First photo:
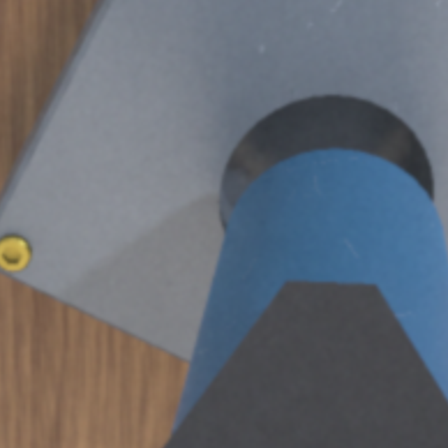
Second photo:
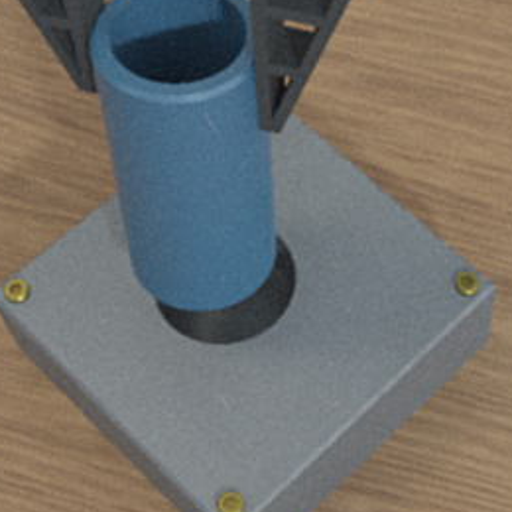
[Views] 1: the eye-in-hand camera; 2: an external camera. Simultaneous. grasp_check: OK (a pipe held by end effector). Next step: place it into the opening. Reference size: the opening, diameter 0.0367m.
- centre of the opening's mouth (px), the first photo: [326, 200]
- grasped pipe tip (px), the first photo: [333, 255]
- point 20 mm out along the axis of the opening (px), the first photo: [341, 249]
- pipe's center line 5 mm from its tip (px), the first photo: [333, 268]
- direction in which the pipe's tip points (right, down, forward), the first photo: [0.10, -0.47, 0.88]
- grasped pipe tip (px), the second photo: [203, 250]
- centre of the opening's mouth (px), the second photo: [224, 279]
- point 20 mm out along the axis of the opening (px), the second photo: [215, 241]
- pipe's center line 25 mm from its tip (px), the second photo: [196, 187]
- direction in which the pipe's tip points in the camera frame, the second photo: [-0.06, 0.58, 0.81]
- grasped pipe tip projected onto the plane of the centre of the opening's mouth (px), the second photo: [209, 274]
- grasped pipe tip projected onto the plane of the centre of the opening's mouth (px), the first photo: [324, 222]

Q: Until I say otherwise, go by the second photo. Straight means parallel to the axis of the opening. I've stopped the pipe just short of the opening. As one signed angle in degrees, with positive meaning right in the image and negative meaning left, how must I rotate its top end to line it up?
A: -4°

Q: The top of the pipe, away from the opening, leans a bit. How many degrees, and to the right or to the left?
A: 4° to the right

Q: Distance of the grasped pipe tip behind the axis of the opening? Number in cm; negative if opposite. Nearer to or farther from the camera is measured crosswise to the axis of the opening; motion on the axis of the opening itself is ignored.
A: 0.22

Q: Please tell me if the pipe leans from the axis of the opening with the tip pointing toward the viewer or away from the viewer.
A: toward
